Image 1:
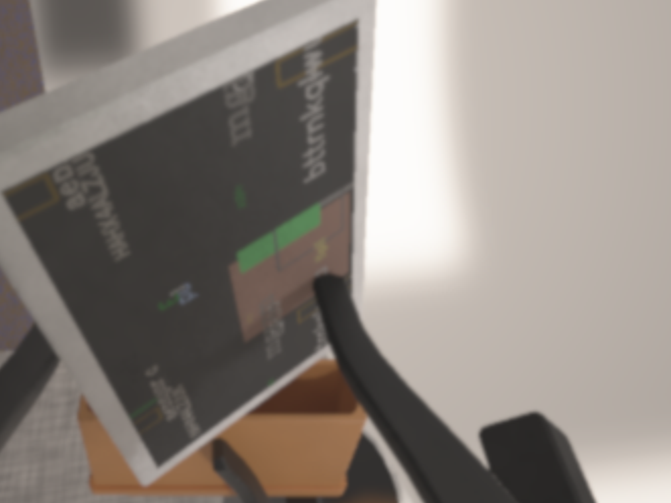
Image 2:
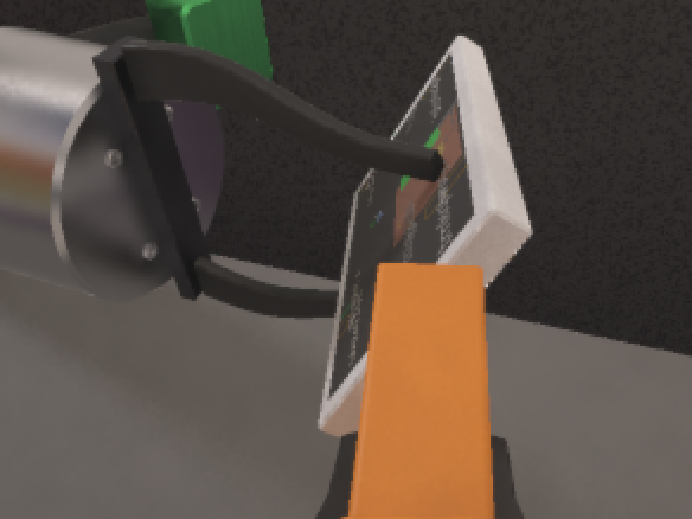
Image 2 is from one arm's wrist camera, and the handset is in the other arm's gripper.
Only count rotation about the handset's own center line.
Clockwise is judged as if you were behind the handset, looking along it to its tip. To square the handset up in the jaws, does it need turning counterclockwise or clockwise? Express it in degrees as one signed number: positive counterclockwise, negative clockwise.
-31

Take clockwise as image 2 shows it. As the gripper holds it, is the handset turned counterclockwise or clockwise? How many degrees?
clockwise, 31 degrees
